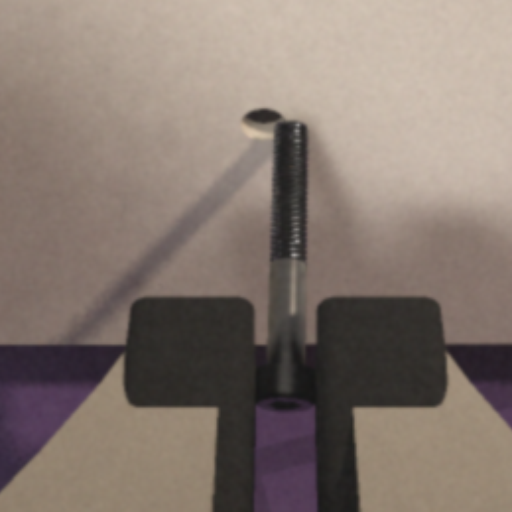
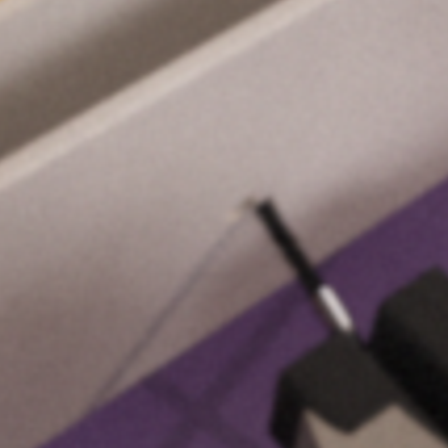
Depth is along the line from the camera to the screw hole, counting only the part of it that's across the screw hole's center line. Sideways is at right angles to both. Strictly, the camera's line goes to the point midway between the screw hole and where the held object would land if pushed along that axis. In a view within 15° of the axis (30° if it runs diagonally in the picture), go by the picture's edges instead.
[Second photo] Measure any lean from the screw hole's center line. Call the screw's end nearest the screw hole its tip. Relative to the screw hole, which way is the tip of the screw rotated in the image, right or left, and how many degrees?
Right, 9 degrees
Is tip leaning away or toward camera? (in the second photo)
toward
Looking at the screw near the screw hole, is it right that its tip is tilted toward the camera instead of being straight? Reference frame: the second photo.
Yes
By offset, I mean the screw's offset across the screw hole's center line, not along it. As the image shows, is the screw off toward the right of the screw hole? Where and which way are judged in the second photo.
Yes
